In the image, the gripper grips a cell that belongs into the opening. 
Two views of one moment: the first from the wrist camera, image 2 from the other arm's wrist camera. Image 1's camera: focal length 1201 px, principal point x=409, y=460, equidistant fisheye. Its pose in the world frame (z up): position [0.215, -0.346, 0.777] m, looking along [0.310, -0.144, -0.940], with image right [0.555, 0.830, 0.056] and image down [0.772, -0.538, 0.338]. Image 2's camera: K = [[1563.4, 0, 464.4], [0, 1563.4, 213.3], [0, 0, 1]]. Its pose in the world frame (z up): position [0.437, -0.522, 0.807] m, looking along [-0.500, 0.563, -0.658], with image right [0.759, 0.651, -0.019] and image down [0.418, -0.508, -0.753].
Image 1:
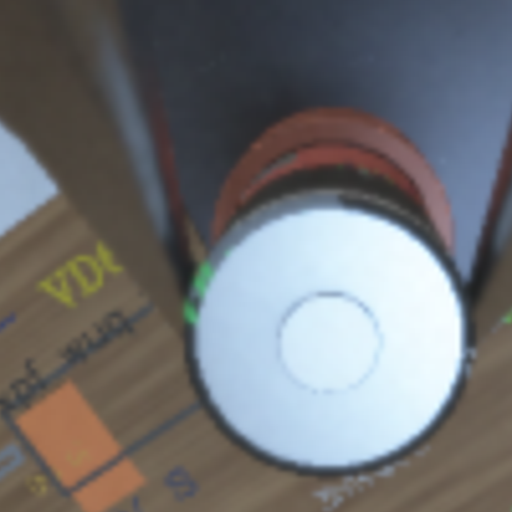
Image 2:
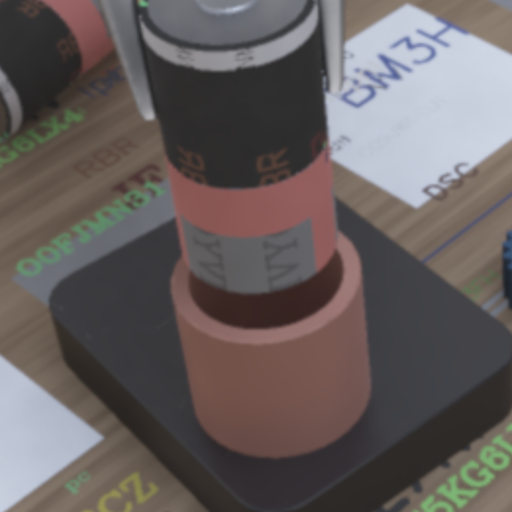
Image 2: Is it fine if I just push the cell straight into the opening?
Yes. It's lined up and straight, so slide it straight in.

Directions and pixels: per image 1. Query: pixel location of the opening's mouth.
x=332, y=238

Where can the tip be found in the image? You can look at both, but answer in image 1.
x=331, y=247

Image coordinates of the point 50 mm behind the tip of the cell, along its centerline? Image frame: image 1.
x=329, y=318

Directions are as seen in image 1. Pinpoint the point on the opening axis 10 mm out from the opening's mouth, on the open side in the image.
x=332, y=248

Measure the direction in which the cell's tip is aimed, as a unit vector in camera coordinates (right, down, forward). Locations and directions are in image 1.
[-0.06, -0.34, 0.94]

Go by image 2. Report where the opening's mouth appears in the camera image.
x=266, y=274

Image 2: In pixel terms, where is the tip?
x=260, y=240

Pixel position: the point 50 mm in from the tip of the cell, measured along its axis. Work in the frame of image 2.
x=234, y=47

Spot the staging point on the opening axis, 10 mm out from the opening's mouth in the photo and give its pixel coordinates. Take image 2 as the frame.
x=261, y=240

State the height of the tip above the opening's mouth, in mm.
10 mm

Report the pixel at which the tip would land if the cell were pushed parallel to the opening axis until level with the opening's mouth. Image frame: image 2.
x=265, y=274

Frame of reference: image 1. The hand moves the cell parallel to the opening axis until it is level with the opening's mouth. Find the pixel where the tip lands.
x=331, y=237
